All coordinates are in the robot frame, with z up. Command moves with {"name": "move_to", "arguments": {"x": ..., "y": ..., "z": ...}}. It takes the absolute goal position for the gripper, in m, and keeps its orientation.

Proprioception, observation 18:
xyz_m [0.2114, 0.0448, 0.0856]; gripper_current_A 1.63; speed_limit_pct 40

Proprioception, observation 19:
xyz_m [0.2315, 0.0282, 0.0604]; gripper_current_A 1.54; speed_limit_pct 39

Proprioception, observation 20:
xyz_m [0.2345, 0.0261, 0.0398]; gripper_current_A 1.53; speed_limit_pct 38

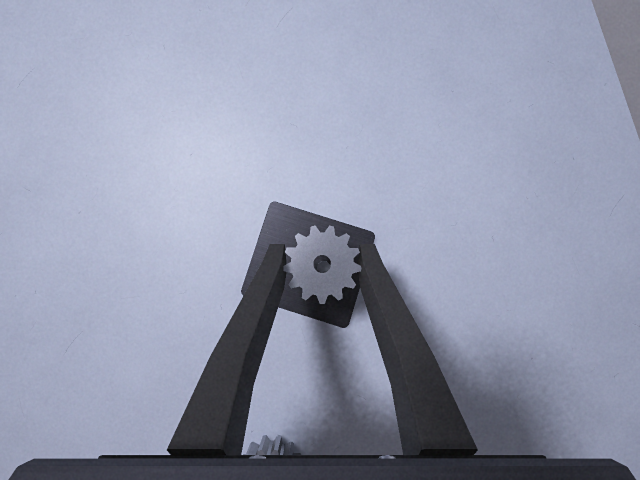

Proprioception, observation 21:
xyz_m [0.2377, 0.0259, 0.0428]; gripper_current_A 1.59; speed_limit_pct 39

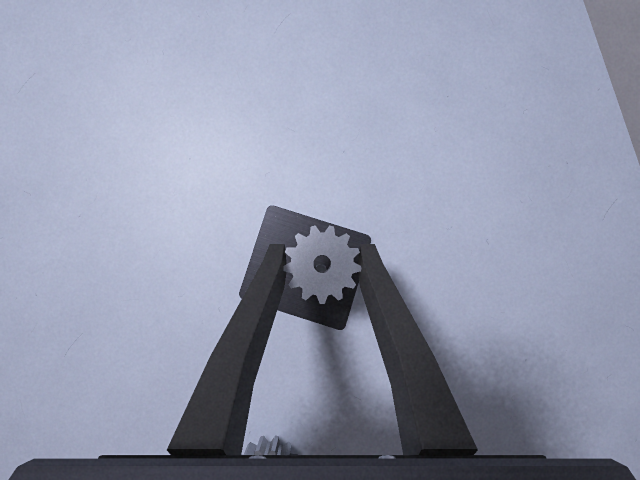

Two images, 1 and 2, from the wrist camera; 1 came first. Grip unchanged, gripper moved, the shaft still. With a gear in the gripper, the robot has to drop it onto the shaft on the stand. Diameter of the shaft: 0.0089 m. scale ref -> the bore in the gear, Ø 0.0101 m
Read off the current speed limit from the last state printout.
39%
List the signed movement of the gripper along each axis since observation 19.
[0.0062, -0.0023, -0.0176]
